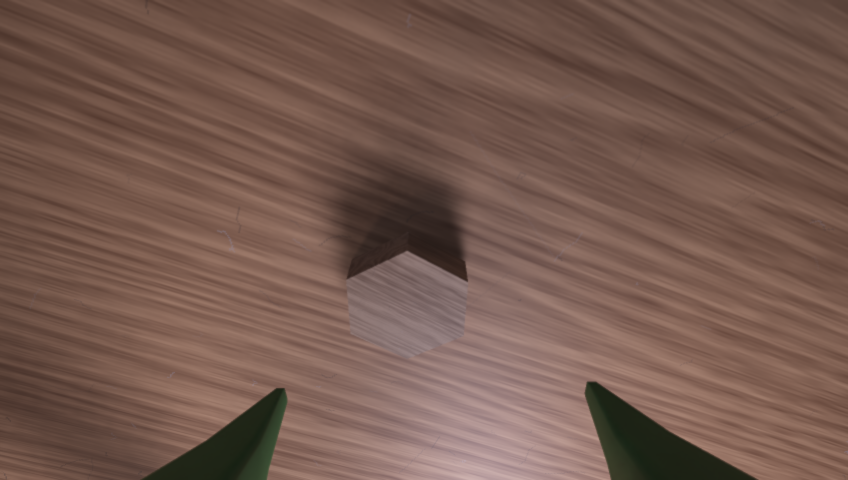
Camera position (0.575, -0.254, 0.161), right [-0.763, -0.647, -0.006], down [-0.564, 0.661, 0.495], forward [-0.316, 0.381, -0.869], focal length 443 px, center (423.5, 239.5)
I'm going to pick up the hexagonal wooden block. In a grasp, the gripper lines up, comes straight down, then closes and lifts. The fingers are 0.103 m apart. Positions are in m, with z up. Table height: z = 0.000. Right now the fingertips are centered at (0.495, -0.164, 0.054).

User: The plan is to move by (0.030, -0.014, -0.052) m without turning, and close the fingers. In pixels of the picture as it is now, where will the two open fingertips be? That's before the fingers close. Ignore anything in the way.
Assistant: (276, 243) and (525, 235)

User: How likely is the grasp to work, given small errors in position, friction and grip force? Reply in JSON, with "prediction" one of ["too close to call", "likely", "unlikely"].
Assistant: {"prediction": "unlikely"}

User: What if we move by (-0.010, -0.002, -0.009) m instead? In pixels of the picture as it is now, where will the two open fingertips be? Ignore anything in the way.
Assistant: (320, 383) and (600, 377)

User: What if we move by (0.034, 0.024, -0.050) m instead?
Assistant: (224, 296) and (457, 290)

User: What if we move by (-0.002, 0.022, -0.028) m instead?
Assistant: (280, 371) and (525, 365)

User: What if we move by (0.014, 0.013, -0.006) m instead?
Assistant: (240, 381) and (527, 375)
